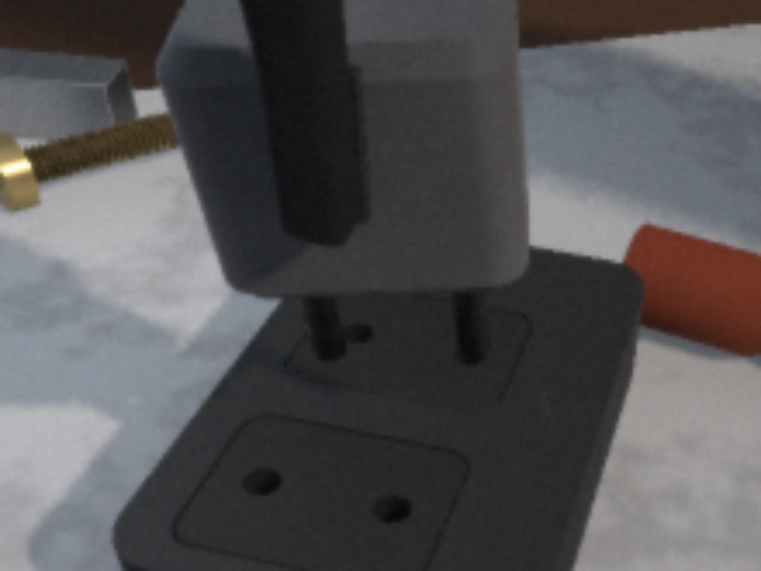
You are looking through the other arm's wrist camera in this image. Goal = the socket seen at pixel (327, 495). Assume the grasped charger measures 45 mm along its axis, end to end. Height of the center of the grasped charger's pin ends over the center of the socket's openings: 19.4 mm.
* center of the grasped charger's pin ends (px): (403, 351)
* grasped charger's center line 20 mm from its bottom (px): (378, 220)
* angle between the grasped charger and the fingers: 7°
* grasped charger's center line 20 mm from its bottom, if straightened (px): (394, 214)
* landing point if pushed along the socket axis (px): (409, 460)
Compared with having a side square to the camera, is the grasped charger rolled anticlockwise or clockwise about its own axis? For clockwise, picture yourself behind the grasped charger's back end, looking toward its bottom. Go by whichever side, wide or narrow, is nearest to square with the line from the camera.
clockwise
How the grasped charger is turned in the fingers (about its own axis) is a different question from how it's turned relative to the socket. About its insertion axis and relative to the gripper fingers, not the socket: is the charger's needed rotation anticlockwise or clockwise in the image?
clockwise
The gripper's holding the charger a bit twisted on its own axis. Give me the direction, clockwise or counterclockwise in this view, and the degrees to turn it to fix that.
Clockwise, 15°
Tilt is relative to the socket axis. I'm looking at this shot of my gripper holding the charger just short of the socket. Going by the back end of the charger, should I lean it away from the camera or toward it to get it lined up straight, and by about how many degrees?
Away from the camera, 3°
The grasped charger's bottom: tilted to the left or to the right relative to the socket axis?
right
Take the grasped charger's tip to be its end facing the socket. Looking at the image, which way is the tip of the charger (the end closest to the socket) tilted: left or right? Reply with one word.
right
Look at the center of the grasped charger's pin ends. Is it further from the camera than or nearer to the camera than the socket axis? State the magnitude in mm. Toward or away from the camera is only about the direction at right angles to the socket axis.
6 mm further
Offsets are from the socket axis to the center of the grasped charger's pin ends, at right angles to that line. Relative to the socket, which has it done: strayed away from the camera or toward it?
away
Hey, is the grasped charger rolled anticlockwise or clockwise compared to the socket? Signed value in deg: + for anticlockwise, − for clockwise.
14
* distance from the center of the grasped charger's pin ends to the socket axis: 13 mm
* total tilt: 6°
